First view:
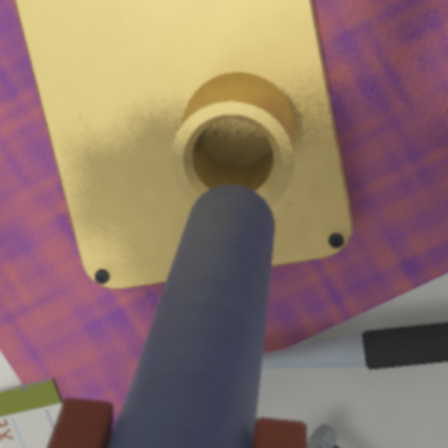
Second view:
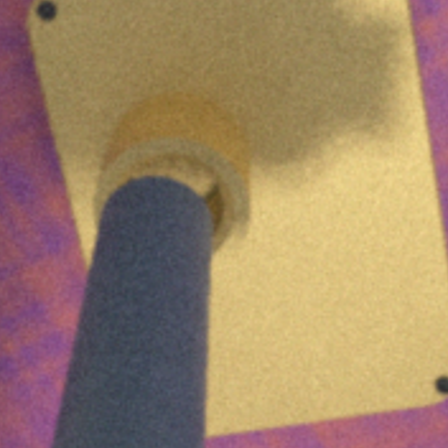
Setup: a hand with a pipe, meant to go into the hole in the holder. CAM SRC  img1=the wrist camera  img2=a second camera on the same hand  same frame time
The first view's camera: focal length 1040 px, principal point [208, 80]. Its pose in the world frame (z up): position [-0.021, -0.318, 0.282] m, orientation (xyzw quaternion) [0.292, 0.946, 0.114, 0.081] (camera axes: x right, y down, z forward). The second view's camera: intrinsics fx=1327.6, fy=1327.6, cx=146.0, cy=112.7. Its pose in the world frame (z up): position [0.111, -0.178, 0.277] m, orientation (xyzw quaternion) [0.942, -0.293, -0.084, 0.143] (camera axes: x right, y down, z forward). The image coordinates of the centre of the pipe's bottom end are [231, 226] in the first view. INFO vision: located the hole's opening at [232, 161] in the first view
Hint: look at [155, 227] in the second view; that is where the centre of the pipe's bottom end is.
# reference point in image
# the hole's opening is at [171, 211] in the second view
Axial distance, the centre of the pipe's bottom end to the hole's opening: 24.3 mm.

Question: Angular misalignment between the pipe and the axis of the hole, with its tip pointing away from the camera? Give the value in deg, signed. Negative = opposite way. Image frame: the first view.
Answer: +3
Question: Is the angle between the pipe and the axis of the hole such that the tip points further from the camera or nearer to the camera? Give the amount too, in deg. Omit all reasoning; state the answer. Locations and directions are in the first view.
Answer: Further, 3 deg
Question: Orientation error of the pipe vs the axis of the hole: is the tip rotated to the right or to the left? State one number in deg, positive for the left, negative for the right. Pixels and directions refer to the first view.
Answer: -1
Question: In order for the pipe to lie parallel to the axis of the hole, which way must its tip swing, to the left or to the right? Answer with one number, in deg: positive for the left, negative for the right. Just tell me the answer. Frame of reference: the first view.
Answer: +1
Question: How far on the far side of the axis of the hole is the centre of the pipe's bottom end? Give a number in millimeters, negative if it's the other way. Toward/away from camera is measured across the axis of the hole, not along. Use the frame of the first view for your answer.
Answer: +7
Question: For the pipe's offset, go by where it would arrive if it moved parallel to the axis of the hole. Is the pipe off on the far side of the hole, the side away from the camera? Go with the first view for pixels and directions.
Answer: Yes
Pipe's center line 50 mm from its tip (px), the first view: [210, 320]
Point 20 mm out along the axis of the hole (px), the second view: [165, 254]
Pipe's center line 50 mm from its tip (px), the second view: [136, 385]
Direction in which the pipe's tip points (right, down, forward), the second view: [0.06, -0.37, 0.93]
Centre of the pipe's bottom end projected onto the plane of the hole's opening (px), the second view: [164, 177]
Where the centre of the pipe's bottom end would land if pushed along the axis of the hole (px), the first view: [237, 188]
